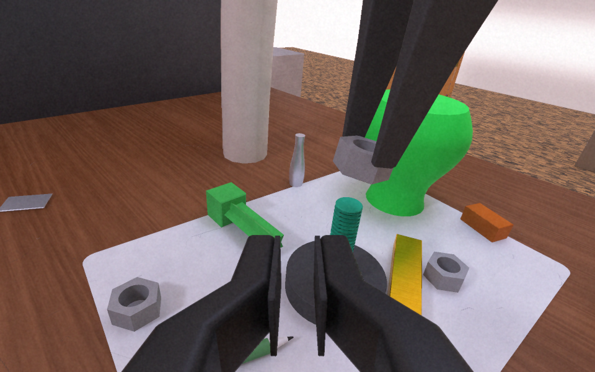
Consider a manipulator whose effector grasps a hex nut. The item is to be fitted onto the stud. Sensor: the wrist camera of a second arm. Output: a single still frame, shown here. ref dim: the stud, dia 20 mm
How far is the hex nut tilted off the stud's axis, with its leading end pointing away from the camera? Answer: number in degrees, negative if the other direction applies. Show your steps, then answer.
If it were straight, the hex nut would be seen about 64° from end-on
It's seen about 70° from end-on
Its tail end leans 70 - 64 = 6° away from the camera, so its leading end points toward the camera
Final answer: -6

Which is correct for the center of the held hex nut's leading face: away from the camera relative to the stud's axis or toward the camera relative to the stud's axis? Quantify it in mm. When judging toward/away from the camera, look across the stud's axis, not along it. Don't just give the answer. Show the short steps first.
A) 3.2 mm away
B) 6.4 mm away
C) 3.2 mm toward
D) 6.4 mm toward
Leading end at [360, 170], stud at [349, 203]
Gap along the axis ≈ 30.0 mm
Pushed straight on, it lands at [352, 209]
Its miss has a component of 5.0 px toward the camera
Scale that way ≈ 0.78 px/mm
Offset = 5.0 / 0.78 = 6.4 mm
Final answer: D

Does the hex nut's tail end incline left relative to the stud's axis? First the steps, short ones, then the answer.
Leading end at [360, 170]
10 mm back along its center line: [365, 156]
If it were straight, that would be at [363, 156]
The difference has a component of 2.2 px right
At about 1.64 px/mm, that's 2.2 / 1.64 = 1.3 mm
Its tail end leans asin(1.3 / 10) = 7° that way, so its leading end points left
Final answer: No
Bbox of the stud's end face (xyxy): [336, 197, 362, 211]
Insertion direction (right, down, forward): [-0.08, 0.86, 0.50]
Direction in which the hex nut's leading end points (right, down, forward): [-0.23, 0.87, 0.44]
